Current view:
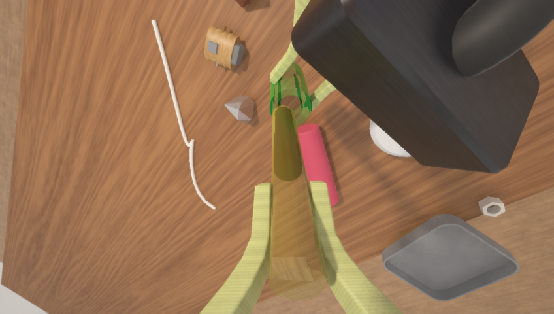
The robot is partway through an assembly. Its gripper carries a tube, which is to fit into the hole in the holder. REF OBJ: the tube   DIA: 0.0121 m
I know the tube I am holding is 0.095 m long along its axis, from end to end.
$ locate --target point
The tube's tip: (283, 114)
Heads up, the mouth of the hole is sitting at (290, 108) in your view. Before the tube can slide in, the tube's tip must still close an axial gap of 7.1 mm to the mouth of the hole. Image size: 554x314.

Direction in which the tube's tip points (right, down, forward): [-0.02, -0.53, 0.85]
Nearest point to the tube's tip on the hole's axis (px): (291, 114)
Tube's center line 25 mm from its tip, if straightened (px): (284, 139)
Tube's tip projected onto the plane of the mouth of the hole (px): (283, 108)

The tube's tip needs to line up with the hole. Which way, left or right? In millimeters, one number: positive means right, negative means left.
4.4

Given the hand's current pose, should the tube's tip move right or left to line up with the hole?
Right

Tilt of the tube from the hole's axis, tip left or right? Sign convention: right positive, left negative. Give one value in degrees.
-1.3

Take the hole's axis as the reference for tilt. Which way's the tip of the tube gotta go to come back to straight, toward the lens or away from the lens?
Toward

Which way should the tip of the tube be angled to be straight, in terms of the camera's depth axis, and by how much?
Toward the camera, 5.8°
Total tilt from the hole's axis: 5.9°
